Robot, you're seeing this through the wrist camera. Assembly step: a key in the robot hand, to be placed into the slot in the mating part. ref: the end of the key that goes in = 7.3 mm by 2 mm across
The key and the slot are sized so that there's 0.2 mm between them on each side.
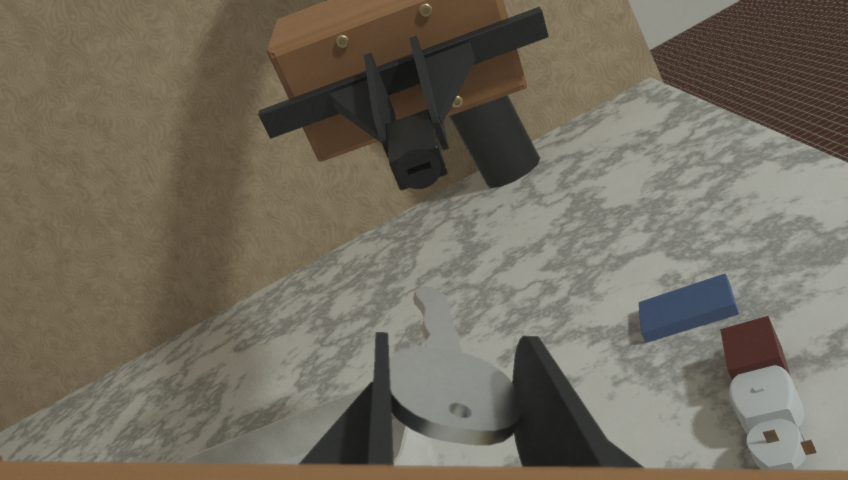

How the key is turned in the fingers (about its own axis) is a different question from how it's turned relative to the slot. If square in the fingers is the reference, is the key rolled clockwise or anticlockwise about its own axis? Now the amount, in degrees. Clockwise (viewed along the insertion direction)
10 deg clockwise

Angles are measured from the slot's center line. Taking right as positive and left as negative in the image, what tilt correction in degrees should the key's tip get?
2°

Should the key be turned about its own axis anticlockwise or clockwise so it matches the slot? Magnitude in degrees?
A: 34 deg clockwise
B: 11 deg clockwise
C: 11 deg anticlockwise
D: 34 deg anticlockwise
D

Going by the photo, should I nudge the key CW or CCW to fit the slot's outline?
Nudge it 34° CCW.

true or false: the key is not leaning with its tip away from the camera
false

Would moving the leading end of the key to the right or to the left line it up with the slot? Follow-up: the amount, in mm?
2.9 mm right
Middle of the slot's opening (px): (418, 169)
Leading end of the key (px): (427, 290)
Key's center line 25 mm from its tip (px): (441, 349)
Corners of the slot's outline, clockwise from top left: (405, 170), (429, 161), (432, 168), (408, 176)
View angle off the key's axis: 28 deg
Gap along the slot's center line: 62.3 mm
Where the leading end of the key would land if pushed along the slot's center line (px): (409, 169)
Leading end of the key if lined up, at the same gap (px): (440, 289)
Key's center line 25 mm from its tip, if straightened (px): (438, 364)
